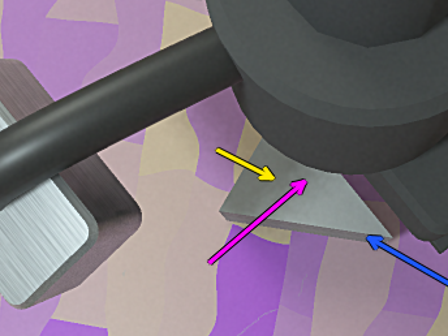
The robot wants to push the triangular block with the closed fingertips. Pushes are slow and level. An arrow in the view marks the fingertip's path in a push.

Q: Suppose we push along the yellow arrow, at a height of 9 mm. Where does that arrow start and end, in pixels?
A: From (217, 150) to (272, 177)

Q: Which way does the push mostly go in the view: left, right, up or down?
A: right

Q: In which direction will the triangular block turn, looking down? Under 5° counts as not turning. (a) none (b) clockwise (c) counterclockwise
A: a
